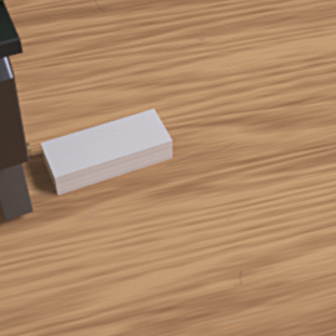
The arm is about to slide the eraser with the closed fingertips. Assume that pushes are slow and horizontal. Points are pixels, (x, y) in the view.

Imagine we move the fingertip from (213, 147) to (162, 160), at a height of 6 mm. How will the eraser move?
It slides along with almost no turn.
